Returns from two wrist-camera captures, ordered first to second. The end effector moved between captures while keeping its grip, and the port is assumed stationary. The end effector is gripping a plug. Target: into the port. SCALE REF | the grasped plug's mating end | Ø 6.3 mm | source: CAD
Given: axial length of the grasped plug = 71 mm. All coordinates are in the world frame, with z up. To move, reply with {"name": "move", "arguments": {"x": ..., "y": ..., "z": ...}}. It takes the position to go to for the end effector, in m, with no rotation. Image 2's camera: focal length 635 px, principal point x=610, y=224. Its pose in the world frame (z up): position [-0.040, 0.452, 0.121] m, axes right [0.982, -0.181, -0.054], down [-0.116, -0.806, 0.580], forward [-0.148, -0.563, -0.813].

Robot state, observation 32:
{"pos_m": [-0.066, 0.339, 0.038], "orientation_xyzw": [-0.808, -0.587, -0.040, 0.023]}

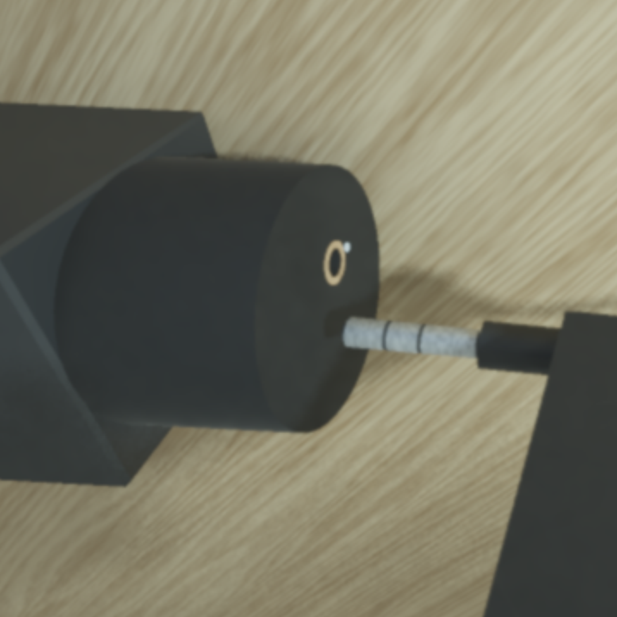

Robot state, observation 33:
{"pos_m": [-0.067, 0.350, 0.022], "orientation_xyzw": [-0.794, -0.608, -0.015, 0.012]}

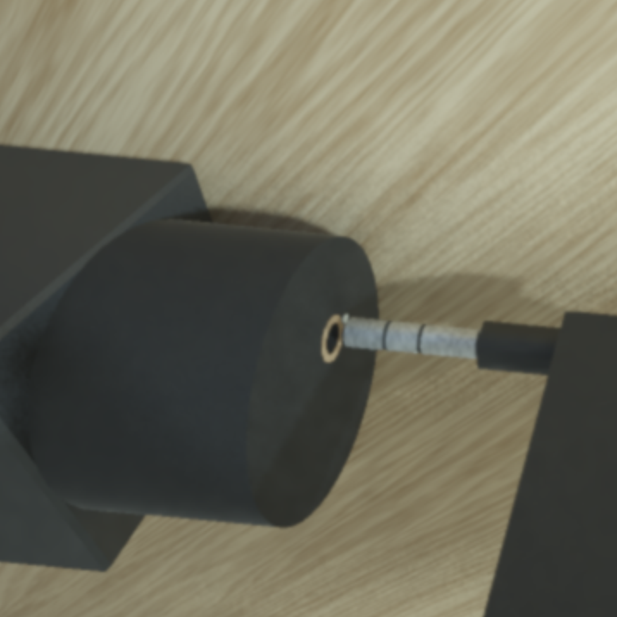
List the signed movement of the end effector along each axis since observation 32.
[-0.001, 0.011, -0.016]

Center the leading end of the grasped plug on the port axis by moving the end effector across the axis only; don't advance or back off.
{"name": "move", "arguments": {"x": -0.067, "y": 0.350, "z": 0.024}}

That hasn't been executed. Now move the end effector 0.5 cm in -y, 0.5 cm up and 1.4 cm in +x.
{"name": "move", "arguments": {"x": -0.053, "y": 0.345, "z": 0.027}}
